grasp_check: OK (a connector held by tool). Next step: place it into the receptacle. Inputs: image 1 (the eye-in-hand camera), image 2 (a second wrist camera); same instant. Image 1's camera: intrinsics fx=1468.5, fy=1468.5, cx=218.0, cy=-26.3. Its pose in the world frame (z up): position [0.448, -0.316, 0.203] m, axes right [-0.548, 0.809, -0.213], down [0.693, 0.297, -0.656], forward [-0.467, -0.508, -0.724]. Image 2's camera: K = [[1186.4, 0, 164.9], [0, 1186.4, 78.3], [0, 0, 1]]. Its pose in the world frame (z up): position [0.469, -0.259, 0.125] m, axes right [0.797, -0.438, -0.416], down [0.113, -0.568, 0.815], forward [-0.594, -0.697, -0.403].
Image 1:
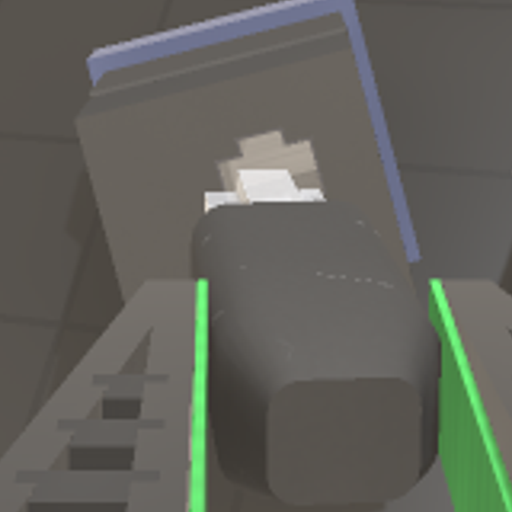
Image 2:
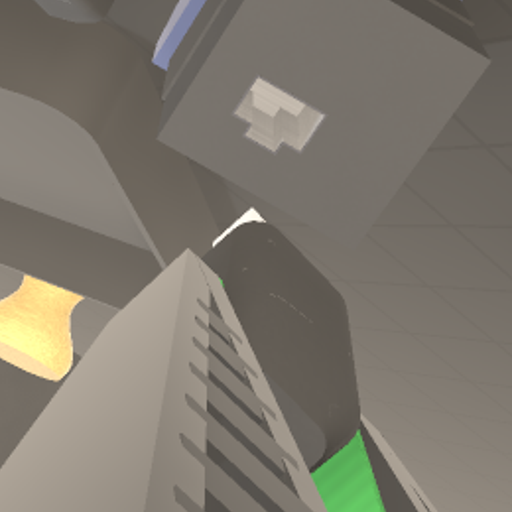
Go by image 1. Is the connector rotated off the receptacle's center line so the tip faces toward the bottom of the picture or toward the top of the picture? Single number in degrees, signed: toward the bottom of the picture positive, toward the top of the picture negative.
-5.0
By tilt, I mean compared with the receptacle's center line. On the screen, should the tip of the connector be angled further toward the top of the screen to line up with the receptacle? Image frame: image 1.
No
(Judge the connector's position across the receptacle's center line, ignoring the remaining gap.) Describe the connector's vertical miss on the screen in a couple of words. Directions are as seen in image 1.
Too far up
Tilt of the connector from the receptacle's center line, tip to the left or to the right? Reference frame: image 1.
left
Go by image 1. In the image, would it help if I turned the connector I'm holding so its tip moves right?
Yes
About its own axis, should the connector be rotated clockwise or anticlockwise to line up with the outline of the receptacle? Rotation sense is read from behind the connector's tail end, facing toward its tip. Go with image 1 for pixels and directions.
anticlockwise
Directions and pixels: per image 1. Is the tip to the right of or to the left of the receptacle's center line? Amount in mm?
left, 1 mm
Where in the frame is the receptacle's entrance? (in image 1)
(270, 178)
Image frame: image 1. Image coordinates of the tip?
(261, 221)
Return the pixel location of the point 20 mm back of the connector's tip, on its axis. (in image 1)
(289, 296)
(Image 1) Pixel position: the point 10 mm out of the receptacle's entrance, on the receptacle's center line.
(270, 195)
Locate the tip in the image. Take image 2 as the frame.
(264, 257)
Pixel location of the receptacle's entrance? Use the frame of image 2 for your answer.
(279, 114)
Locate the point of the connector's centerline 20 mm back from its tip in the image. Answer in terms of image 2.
(261, 317)
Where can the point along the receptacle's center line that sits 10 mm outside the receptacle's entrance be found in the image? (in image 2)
(280, 138)
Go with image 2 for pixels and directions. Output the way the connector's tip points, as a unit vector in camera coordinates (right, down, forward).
[0.10, -0.18, 0.98]
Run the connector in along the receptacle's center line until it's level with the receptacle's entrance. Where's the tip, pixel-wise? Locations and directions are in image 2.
(262, 136)
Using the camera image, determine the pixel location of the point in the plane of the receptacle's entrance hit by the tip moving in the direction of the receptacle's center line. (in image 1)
(263, 144)
